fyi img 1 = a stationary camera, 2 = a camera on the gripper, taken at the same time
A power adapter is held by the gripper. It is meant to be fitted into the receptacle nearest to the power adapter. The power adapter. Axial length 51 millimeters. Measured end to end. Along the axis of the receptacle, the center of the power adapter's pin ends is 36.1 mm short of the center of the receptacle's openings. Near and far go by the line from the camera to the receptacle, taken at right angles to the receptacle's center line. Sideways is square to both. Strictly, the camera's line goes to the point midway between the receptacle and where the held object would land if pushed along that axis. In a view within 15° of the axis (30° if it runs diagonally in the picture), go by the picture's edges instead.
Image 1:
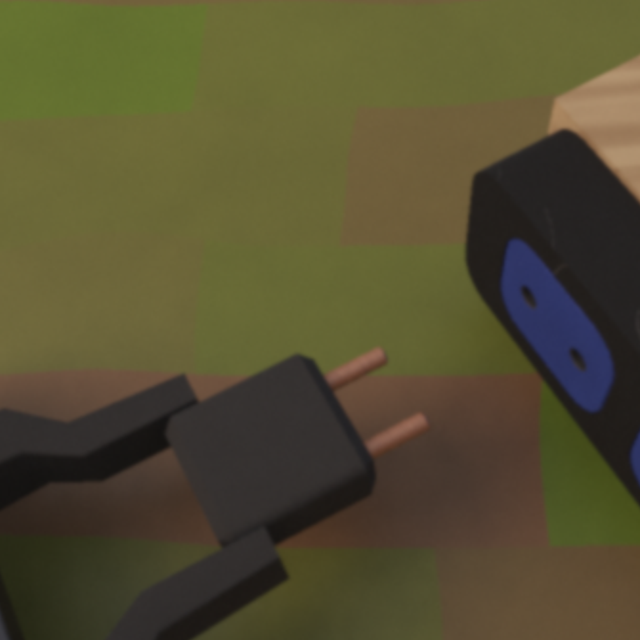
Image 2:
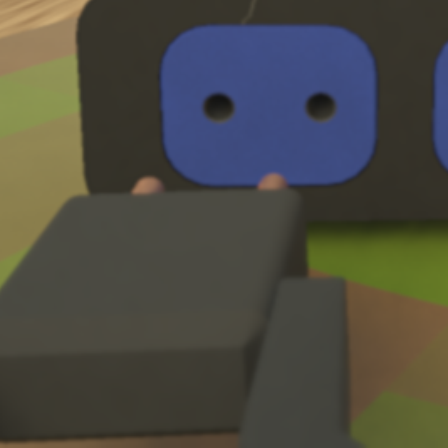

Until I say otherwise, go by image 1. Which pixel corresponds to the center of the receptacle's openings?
[552, 327]

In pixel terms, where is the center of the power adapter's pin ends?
[405, 386]

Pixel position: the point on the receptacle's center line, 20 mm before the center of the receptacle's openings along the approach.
[478, 369]

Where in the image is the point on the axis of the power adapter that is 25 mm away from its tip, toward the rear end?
[304, 438]

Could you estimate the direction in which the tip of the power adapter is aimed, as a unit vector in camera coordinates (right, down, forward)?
[0.88, -0.45, 0.14]

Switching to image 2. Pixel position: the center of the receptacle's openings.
[270, 107]

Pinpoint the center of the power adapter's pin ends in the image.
[212, 187]

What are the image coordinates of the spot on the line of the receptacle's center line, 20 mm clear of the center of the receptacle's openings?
[256, 147]

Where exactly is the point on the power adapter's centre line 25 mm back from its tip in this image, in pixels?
[174, 269]

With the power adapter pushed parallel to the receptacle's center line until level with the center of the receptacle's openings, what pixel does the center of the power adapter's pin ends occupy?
[244, 108]

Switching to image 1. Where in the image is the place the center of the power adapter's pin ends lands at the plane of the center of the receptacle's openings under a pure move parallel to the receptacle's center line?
[540, 312]

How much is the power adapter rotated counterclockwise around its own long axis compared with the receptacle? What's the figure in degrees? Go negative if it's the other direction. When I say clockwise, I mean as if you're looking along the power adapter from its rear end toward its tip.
2

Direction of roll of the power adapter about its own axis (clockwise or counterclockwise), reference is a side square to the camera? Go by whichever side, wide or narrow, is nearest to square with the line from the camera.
counterclockwise

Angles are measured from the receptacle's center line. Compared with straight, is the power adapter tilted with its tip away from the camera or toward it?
It's tilted with its tip toward the camera.

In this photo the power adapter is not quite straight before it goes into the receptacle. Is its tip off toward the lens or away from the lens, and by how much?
Toward the lens, 2°

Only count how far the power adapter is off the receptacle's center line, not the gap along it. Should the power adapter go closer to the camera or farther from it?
Closer

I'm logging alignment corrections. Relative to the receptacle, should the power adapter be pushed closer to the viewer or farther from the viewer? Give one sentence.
It should be pushed closer to the viewer.
